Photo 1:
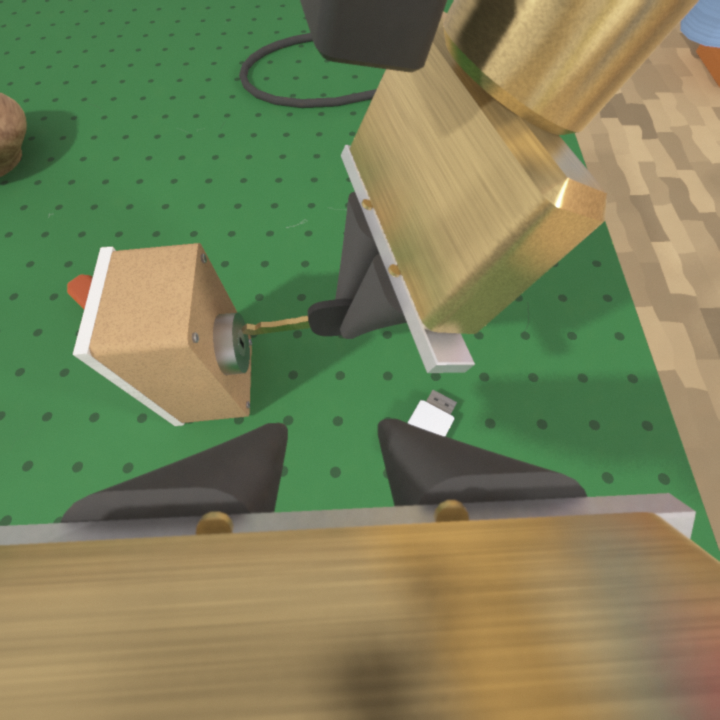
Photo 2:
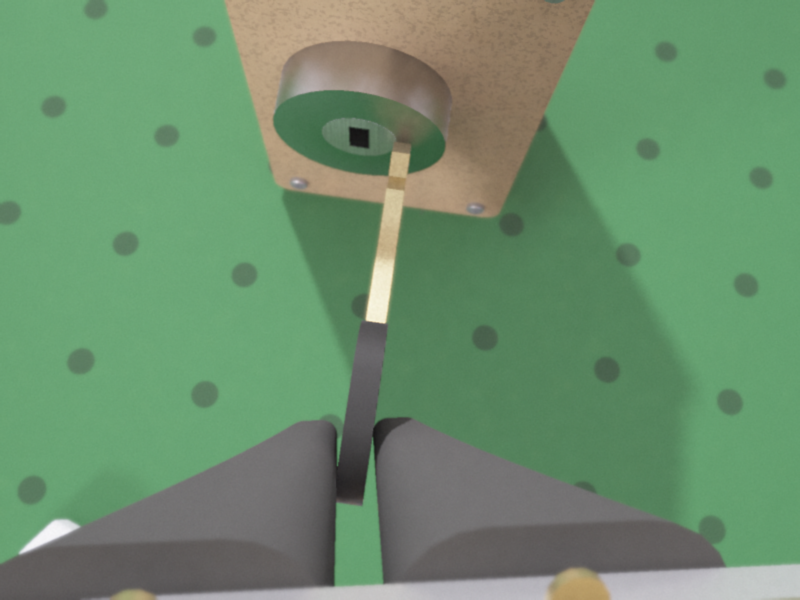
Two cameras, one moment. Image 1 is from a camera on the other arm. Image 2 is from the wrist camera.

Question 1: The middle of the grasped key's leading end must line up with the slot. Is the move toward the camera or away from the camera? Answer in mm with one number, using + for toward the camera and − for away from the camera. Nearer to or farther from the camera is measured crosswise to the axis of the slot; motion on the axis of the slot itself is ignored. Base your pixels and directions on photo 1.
+4.0
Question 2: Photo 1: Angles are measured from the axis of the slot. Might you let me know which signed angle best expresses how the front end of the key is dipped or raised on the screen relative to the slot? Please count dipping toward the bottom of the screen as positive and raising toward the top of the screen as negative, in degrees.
+2°
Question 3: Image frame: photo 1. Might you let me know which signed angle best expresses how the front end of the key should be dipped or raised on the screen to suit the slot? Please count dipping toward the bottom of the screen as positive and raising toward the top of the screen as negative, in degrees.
-2°
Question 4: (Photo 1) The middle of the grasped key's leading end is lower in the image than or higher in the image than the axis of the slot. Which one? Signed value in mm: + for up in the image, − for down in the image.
+5.9
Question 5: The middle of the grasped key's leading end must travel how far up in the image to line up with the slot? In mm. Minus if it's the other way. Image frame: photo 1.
-5.9
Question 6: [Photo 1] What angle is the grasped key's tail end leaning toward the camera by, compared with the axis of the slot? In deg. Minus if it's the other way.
+2
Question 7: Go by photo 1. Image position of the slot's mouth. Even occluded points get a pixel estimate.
[241, 343]
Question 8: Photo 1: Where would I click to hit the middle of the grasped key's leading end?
[242, 330]
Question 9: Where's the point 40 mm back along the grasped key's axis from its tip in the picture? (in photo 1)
[327, 319]
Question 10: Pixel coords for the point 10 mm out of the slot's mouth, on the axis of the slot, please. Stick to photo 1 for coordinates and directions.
[263, 340]
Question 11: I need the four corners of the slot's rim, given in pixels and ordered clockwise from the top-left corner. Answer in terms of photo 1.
[239, 336], [243, 343], [243, 349], [239, 342]
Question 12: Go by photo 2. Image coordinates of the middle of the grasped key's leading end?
[402, 145]
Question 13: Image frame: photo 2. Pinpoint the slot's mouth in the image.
[359, 137]
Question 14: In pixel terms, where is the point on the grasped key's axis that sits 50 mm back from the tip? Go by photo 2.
[356, 454]
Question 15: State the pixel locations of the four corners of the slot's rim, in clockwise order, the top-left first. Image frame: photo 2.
[348, 126], [369, 129], [369, 148], [349, 145]
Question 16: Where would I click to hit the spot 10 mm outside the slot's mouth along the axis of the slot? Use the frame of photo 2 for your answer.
[350, 194]
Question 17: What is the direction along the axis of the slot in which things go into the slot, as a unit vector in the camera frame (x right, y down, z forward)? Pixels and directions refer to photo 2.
[0.13, -0.95, 0.27]
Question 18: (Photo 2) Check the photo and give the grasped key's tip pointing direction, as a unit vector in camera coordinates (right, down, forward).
[0.13, -0.94, 0.32]
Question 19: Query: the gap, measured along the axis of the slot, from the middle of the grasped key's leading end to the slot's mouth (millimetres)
0.2 mm
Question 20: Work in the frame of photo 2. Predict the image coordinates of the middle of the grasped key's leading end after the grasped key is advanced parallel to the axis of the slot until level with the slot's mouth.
[402, 144]
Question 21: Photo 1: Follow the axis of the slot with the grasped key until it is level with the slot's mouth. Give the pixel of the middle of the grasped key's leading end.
[242, 330]
